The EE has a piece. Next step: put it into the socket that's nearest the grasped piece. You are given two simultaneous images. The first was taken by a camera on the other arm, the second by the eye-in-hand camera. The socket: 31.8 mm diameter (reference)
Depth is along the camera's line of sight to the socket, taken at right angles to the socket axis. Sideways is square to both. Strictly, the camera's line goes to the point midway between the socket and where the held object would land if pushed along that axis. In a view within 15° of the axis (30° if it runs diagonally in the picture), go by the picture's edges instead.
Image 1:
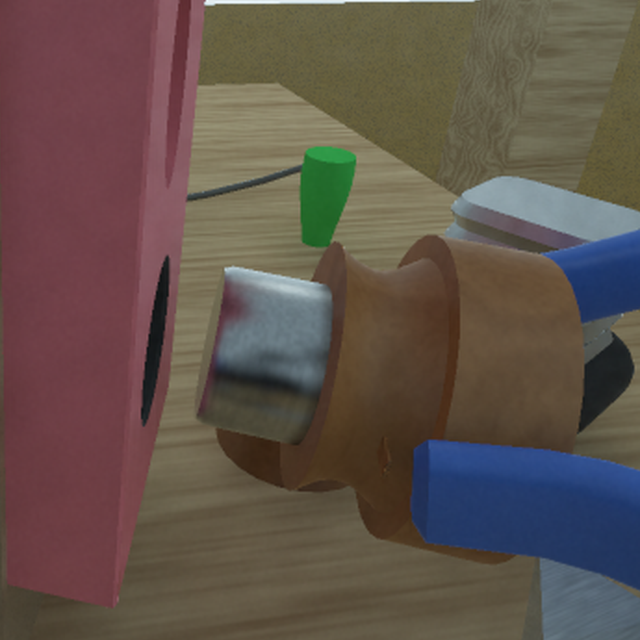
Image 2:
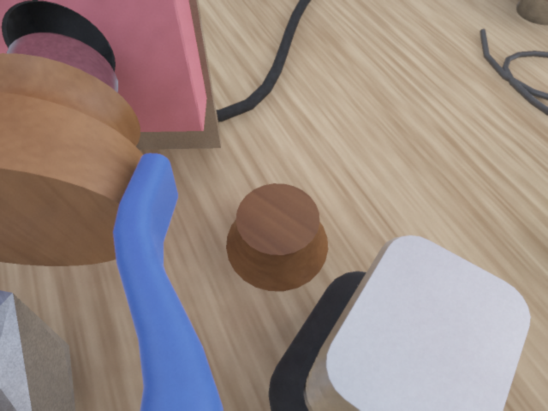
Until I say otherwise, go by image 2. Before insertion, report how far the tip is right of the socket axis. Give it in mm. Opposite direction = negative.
+3.7
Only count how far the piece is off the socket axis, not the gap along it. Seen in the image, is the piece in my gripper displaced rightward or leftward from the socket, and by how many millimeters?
Rightward, 3.7 mm
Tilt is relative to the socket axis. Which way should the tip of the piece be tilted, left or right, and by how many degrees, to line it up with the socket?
Right, 5 degrees
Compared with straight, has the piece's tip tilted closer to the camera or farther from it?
Closer to the camera.
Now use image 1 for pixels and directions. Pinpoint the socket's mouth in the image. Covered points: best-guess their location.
(156, 340)
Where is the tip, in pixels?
(209, 342)
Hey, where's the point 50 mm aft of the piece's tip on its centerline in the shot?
(473, 399)
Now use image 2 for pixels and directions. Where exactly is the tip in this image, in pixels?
(66, 72)
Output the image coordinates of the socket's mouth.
(61, 50)
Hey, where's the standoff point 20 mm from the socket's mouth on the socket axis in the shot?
(42, 90)
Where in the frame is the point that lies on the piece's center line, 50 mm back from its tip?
(30, 211)
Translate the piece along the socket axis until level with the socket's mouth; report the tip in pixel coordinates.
(74, 53)
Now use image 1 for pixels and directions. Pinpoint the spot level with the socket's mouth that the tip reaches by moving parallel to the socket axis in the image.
(158, 335)
